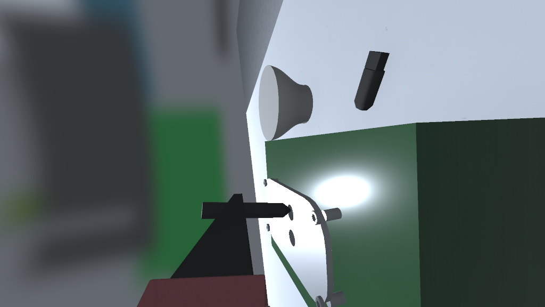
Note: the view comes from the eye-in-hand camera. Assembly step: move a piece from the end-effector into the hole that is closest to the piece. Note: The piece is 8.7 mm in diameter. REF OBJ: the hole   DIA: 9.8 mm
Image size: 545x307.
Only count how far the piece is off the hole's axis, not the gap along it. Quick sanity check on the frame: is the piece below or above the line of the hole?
Above
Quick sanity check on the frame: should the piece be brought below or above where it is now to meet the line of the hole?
Below
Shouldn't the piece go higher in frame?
No
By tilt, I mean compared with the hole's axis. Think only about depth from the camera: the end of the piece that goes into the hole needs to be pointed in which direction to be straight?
Toward the camera
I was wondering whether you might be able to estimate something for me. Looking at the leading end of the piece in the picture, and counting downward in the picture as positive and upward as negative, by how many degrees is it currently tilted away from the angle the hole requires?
+8.1°
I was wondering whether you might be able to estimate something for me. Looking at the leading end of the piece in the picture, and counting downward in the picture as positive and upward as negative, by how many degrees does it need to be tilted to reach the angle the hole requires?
-8.1°
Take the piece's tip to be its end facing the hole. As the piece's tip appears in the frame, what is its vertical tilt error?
Tip tilted down
